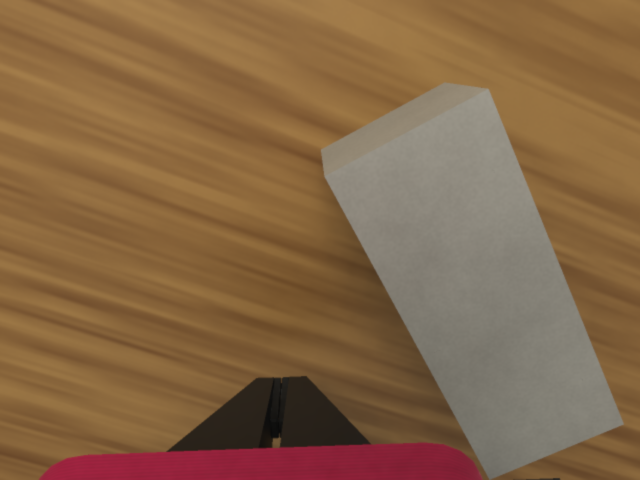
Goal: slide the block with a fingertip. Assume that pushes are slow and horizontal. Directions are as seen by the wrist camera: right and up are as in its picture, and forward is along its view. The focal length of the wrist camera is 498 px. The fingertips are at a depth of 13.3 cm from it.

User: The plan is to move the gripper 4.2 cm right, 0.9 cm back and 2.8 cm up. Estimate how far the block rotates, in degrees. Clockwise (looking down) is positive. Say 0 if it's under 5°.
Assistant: 0

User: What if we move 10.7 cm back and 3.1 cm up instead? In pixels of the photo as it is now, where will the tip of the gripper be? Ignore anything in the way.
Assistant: [129, 382]
